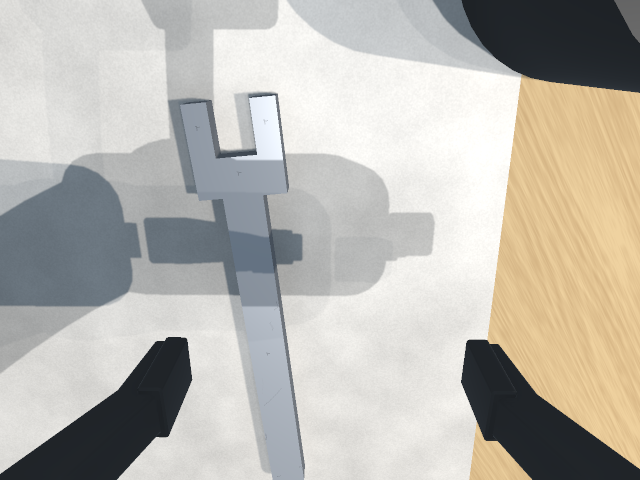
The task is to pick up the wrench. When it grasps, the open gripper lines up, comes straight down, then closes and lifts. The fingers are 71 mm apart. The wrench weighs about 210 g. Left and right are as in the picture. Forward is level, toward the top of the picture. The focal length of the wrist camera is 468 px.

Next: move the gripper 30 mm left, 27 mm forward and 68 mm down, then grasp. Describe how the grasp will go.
It's held firmly, and lifts cleanly.

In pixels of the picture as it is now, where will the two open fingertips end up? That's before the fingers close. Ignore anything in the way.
(152, 189) and (341, 189)

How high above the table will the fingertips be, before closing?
3 mm
